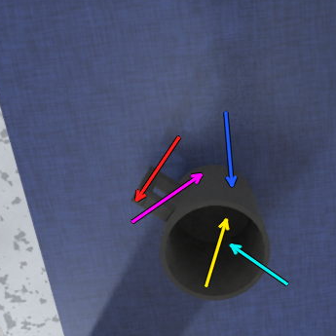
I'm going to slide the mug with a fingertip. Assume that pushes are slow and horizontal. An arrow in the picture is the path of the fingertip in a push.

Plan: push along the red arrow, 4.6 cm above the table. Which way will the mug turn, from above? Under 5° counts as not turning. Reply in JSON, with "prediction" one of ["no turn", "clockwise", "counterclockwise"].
{"prediction": "counterclockwise"}

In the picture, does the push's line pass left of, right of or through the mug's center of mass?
Left of it

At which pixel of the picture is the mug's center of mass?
(207, 218)
